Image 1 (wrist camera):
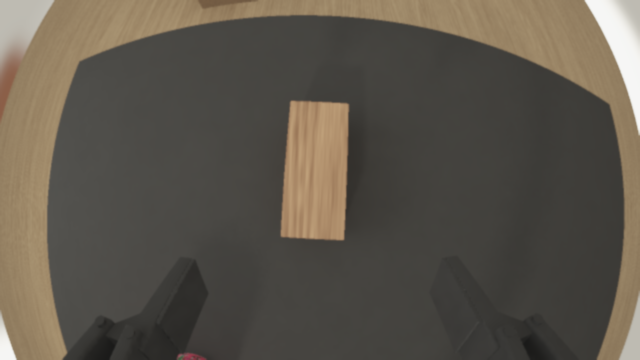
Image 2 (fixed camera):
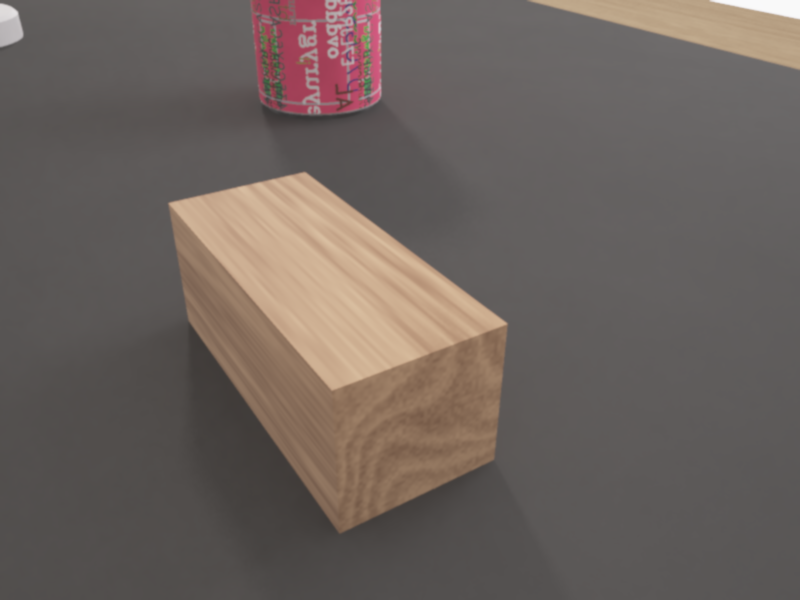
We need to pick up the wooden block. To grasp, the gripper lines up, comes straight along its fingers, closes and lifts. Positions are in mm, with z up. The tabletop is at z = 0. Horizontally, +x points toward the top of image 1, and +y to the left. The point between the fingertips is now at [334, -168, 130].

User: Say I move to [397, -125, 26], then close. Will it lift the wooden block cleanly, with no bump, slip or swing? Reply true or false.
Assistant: false

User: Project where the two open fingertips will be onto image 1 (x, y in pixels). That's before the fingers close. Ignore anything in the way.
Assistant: [213, 172] and [330, 171]
